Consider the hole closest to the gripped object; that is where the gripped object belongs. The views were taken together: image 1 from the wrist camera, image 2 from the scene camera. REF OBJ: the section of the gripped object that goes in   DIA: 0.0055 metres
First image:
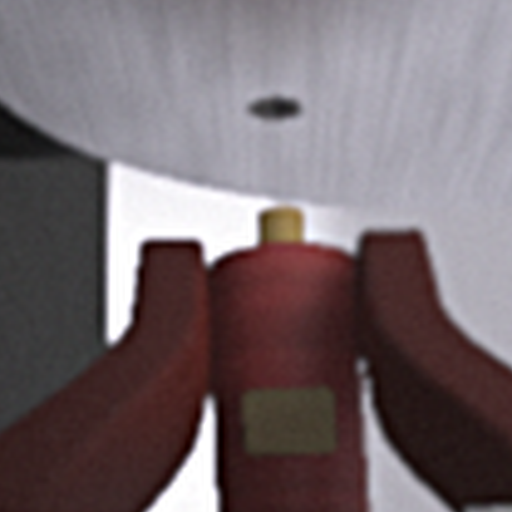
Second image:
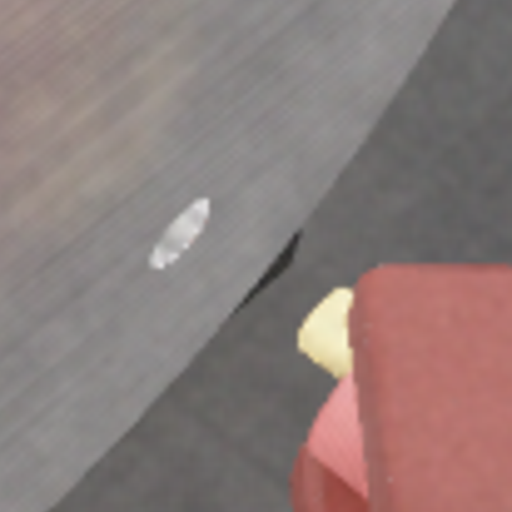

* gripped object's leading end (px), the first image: [279, 213]
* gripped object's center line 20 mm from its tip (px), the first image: [287, 391]
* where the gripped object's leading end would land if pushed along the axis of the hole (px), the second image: [199, 218]
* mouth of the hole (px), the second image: [181, 233]
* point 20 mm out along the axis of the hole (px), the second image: [394, 406]
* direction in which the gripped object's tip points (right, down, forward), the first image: [-0.04, -0.90, 0.44]
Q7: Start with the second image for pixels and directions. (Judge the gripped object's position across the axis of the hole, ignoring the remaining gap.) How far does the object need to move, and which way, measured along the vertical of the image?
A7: 1.7 mm toward the bottom
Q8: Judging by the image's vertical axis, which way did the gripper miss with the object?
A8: Up
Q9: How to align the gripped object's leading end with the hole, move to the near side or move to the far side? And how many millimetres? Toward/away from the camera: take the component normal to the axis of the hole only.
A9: 0.9 mm to the near side
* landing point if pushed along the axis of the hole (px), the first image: [275, 116]
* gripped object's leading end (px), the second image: [321, 316]
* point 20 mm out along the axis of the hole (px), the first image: [282, 280]
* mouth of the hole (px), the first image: [275, 108]
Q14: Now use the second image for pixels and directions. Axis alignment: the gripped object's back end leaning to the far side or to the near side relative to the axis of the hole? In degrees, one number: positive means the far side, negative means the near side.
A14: 0
